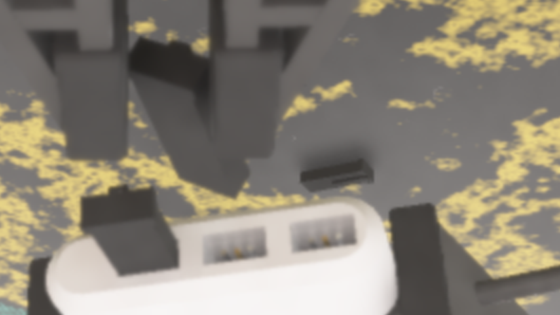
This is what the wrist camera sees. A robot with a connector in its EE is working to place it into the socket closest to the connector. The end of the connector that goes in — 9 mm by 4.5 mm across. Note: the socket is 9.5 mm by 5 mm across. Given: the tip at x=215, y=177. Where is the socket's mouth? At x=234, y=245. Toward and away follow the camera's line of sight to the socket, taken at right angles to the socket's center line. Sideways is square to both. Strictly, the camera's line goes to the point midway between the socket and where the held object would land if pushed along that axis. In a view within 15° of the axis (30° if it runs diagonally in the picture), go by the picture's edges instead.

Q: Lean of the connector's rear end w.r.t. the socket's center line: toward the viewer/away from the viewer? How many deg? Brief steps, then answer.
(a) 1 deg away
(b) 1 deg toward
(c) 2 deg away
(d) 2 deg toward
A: Tip at x=215, y=177
20 mm back along its center line: x=178, y=93
If it were straight, that would be at x=177, y=99
The difference has a component of 4.8 px away from the viewer
At about 6.52 px/mm, that's 4.8 / 6.52 = 0.7 mm
Its rear end leans asin(0.7 / 20) = 2° that way, so its tip points toward the viewer
Answer: c
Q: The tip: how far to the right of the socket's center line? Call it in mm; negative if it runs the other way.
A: 1.8
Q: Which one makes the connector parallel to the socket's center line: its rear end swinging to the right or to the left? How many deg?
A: left, 1 deg
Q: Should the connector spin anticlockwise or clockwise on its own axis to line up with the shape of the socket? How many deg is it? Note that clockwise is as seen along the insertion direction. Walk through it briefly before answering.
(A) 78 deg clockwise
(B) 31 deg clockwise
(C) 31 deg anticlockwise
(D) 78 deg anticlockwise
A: Across its tip, its midline runs from x=207, y=191 to x=223, y=164
Matched to the socket, that would run from x=215, y=191 to x=214, y=163
So it's rolled about 31° clockwise
Answer: C
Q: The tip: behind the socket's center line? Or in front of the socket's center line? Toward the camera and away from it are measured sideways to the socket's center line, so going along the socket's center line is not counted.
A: behind
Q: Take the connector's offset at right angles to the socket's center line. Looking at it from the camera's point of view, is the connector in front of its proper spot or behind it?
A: behind
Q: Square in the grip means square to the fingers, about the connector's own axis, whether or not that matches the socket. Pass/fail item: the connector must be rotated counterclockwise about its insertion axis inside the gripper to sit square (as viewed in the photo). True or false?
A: True
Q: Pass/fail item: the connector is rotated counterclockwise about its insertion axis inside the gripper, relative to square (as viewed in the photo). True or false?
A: False
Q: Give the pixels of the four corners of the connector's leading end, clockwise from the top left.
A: x=195, y=154, x=251, y=174, x=235, y=201, x=179, y=180
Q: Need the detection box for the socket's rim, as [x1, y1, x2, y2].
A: [202, 226, 267, 265]
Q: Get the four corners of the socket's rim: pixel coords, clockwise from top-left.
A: x=202, y=235, x=265, y=226, x=267, y=256, x=203, y=265
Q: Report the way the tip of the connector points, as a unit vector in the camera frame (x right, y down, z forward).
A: [0.23, 0.58, 0.78]
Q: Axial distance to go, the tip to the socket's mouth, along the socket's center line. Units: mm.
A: 17.4 mm
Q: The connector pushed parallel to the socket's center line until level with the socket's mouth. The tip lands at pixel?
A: x=243, y=235
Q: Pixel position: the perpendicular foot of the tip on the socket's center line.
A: x=205, y=188
